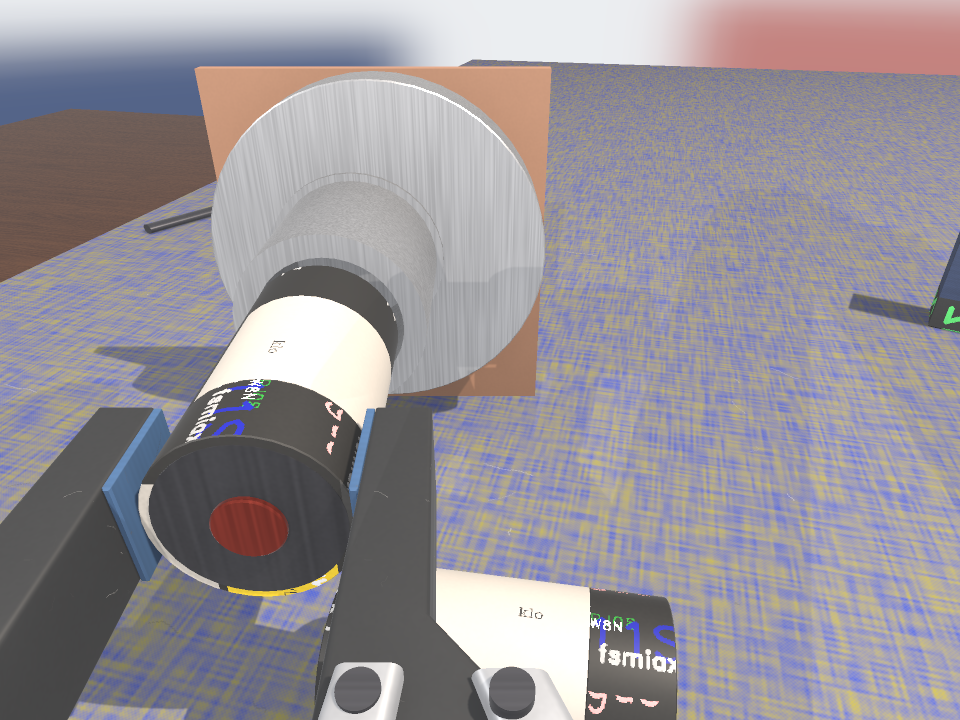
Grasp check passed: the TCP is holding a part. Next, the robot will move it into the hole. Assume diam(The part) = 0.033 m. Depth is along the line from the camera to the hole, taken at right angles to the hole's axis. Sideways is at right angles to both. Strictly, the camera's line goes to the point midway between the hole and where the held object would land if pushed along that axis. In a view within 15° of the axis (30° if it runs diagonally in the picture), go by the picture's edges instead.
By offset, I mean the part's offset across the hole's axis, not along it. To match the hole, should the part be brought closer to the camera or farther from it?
Farther
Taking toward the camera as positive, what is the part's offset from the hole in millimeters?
1 mm
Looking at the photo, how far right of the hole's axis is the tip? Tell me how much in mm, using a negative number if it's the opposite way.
0
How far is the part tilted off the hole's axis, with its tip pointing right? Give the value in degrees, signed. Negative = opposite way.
-0.5
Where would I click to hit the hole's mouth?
(330, 326)
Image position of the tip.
(326, 331)
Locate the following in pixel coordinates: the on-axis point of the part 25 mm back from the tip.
(302, 392)
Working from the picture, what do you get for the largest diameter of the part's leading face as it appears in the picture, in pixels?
148 px
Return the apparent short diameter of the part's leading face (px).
124 px
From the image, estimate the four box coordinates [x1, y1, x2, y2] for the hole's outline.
[256, 258, 403, 387]
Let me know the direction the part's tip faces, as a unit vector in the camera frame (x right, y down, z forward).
[-0.01, -0.51, 0.86]
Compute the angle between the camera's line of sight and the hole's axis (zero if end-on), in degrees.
30.4 degrees
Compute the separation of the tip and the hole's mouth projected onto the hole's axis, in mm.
5 mm
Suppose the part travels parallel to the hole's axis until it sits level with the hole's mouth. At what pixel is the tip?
(330, 322)
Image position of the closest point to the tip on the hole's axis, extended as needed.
(326, 336)
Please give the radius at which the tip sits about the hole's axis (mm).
1 mm
